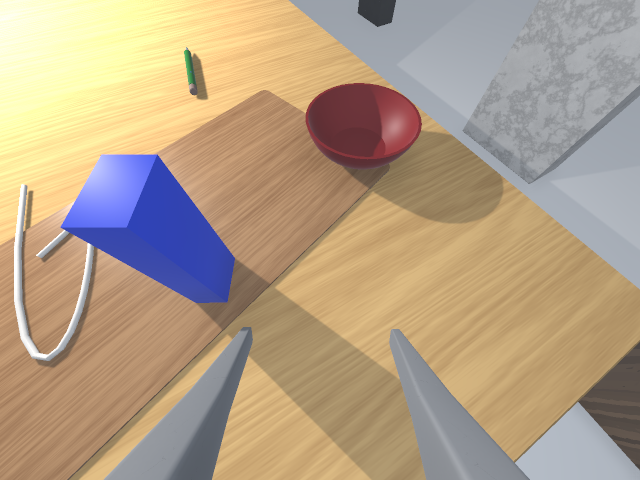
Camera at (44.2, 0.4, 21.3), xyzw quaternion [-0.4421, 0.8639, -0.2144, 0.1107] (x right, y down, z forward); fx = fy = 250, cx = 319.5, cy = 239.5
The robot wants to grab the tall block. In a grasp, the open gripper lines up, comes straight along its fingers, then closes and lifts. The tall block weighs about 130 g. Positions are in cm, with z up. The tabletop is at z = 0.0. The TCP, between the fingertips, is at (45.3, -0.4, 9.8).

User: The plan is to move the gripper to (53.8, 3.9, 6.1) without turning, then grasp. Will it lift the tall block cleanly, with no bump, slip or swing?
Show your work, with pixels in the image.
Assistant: Open fingertips: (144, 270) and (236, 271)
Their height above the table: 6.1 cm
Way in: clear.
The fingers overlap it by 1.1 cm from their tips.
Width at the pads: 2.8 cm
Once gripped, the pads press on it about 5° from head-on.
Weight: about 130 g
Center of mass: (181, 248)
The pads can hold that.
Answer: Yes

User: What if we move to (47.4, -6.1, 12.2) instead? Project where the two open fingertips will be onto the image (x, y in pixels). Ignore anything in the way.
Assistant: (330, 207) and (465, 208)

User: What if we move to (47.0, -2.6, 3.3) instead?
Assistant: (289, 306) and (373, 307)
